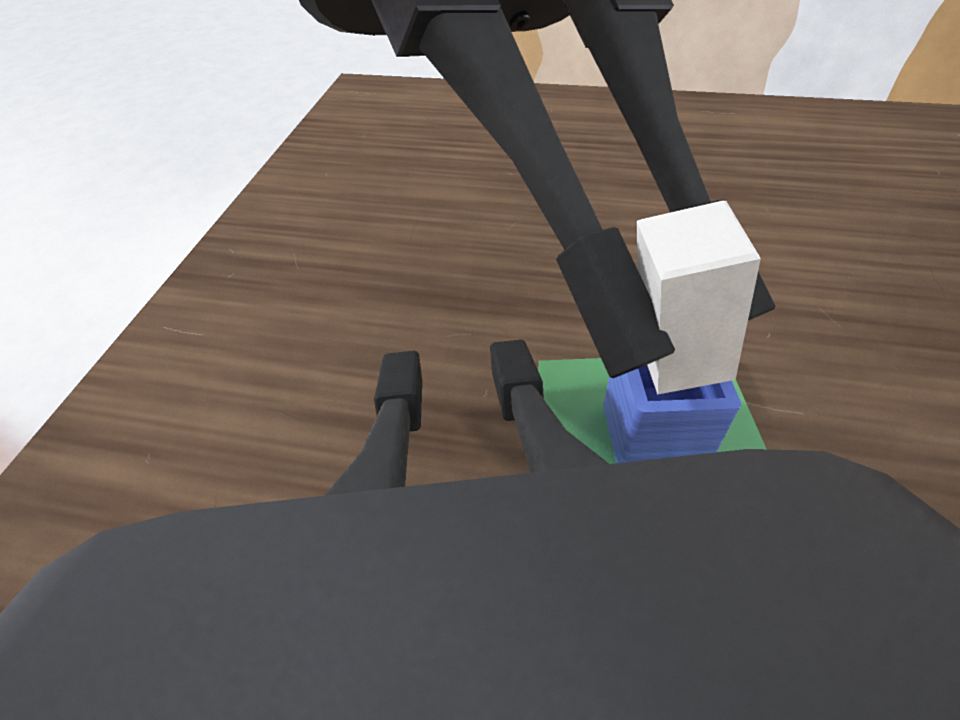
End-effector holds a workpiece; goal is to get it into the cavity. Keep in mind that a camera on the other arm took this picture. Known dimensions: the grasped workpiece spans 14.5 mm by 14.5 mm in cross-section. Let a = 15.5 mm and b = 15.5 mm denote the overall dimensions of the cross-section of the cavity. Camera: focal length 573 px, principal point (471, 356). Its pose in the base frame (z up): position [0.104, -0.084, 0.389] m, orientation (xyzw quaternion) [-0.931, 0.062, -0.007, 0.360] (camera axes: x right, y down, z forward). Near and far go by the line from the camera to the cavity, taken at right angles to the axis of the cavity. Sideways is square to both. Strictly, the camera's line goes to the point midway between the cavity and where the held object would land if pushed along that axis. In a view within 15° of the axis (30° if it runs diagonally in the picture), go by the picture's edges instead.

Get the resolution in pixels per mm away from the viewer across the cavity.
3.5
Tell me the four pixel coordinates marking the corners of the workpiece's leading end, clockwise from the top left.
(643, 342), (706, 329), (729, 379), (660, 392)
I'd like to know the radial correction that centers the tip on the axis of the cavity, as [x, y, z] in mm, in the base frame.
[0.1, 1.6, 0.0]
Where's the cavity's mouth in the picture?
(676, 370)
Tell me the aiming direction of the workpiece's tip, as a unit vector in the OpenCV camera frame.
[0.23, 0.61, 0.76]
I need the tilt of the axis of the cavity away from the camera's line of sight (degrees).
44
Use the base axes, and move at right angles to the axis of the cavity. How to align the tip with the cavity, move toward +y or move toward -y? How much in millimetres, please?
2 mm +y
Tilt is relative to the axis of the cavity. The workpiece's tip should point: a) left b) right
a
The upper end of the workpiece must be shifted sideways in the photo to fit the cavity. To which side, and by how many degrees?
Right, 9°
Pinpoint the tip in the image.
(684, 360)
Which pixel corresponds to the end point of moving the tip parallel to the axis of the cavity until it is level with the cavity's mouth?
(678, 376)
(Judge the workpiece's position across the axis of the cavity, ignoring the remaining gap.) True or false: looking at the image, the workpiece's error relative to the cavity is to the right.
True
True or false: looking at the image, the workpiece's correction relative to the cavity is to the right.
False
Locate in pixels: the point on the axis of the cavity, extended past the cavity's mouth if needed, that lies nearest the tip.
(681, 354)
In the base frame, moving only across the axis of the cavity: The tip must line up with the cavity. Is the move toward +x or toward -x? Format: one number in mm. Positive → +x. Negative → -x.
0
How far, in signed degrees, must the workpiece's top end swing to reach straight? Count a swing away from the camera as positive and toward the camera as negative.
+8°
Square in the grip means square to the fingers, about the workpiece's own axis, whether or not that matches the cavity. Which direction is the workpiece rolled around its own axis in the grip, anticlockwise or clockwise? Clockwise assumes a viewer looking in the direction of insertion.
Clockwise
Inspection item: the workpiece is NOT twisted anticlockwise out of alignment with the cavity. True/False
False
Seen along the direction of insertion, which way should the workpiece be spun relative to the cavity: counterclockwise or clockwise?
It should be spun clockwise.
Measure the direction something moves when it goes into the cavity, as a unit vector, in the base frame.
[0.00, 0.00, -1.00]
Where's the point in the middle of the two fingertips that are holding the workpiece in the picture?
(697, 342)
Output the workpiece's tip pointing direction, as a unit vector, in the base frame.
[0.20, 0.03, -0.98]
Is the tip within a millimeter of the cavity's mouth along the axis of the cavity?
No
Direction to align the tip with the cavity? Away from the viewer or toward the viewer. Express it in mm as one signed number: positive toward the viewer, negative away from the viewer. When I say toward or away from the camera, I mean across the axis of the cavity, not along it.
-1
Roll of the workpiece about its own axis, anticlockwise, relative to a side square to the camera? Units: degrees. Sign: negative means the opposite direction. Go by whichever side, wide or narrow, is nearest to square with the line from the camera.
21
